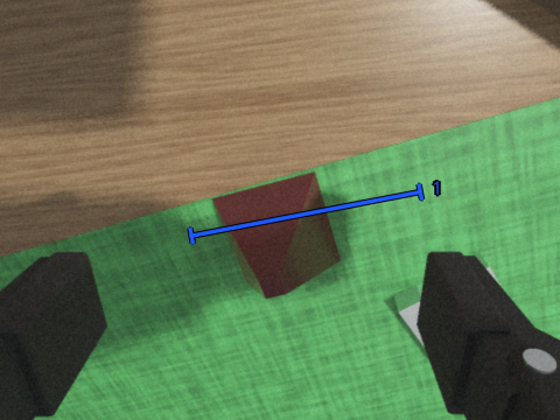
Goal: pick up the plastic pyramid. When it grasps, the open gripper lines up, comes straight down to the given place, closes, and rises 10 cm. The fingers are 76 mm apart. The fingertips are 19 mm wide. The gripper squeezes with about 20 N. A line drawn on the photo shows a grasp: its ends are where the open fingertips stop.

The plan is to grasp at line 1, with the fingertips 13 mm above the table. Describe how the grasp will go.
It's held firmly, and lifts cleanly.
